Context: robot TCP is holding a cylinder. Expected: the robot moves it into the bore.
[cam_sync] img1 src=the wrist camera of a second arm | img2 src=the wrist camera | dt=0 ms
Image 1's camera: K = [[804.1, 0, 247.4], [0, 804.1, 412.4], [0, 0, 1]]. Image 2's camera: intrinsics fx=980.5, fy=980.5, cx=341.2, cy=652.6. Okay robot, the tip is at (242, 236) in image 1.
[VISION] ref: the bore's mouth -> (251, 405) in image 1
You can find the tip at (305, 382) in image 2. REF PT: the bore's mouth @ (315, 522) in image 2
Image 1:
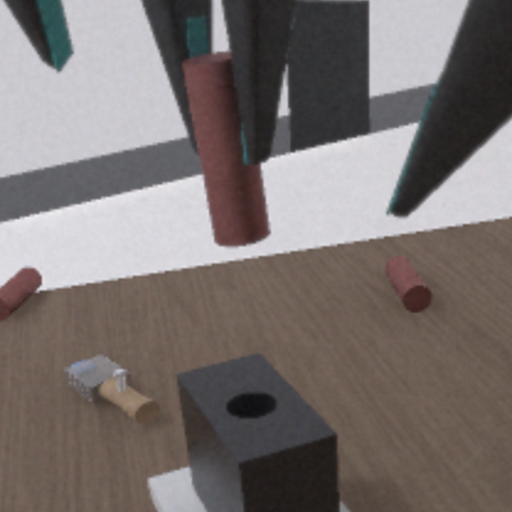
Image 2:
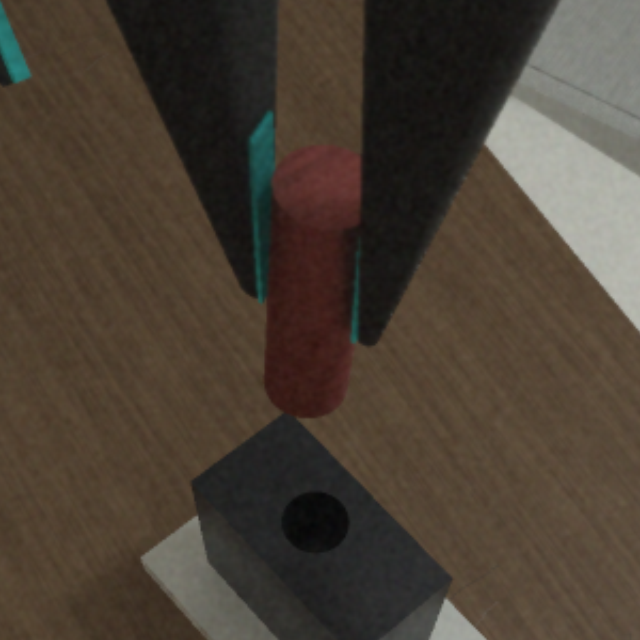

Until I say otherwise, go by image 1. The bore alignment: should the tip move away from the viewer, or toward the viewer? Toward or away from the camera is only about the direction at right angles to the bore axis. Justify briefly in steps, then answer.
Image 1: tip at (242, 236), bore at (251, 405)
Image 2: tip at (305, 382), bore at (315, 522)
Let g be the gap along the axis, d the offset away from image 1's camera, and s the offset to the right in image 1
s ≈ 1.8 mm
In image 1 it looks 44.2 mm out along the axis: 0.86 g + 0.51 d = 44.2
In image 2 it looks 24.3 mm out along the axis: 0.44 g - 0.82 d - 0.36 s = 24.3
Solving: g = 52.7 mm, d = -2.2 mm
So: Away
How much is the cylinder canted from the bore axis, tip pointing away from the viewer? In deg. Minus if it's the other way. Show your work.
If it were straight, the cylinder would be seen about 71° from end-on
It's seen about 71° from end-on
Its back end leans 71 - 71 = 0°
So: 0
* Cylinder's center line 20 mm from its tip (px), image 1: (229, 159)
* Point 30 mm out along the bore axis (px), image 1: (242, 312)
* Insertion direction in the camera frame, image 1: [0.08, 0.85, 0.52]
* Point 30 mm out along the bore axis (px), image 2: (317, 455)
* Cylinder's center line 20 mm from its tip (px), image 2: (314, 305)
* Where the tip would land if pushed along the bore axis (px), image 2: (304, 516)
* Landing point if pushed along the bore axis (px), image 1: (258, 408)
